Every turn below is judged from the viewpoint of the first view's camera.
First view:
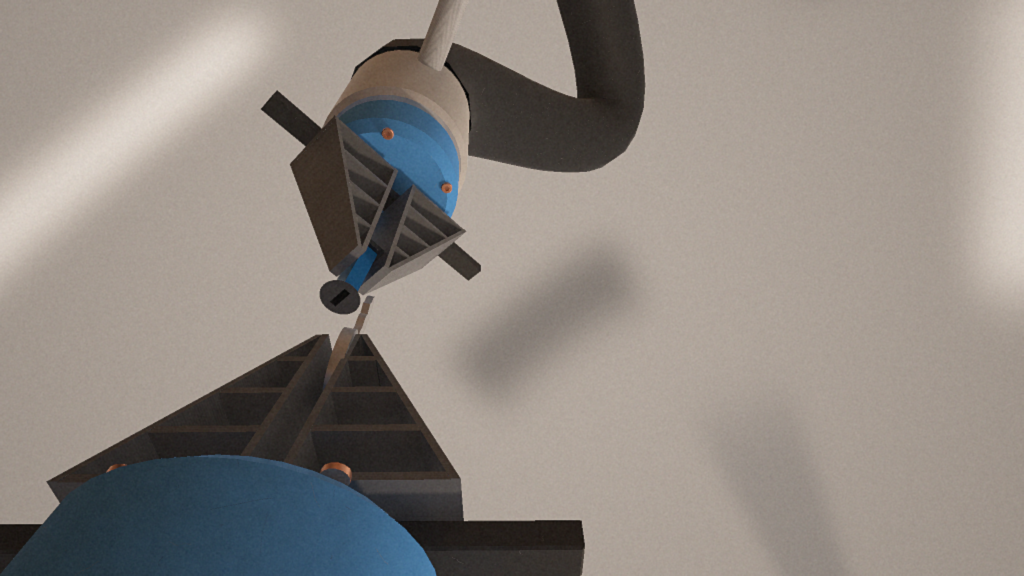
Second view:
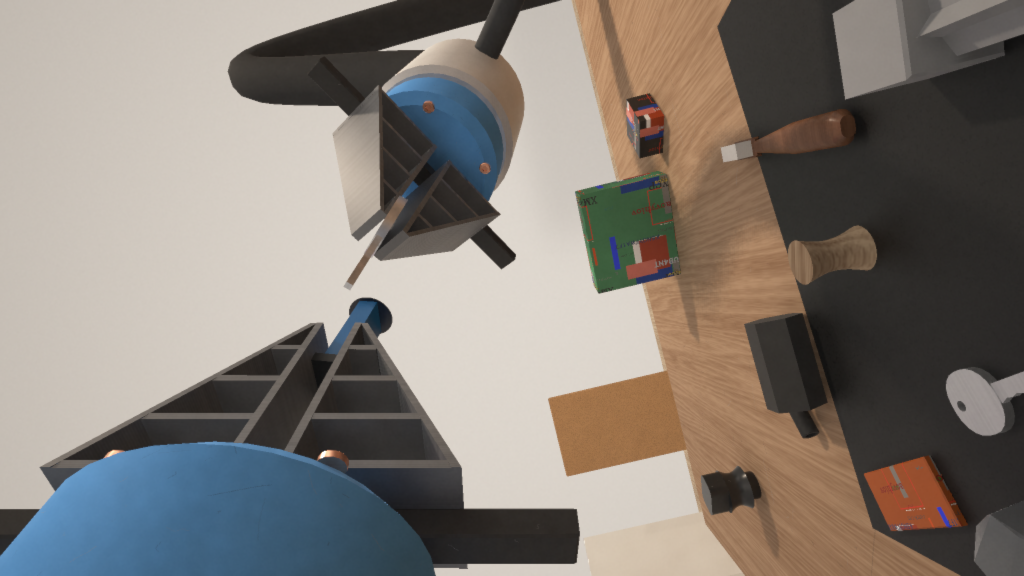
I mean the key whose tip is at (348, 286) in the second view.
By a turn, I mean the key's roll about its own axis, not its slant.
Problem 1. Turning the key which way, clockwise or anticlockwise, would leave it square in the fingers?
anticlockwise
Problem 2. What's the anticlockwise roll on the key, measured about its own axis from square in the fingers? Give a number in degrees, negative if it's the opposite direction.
-15
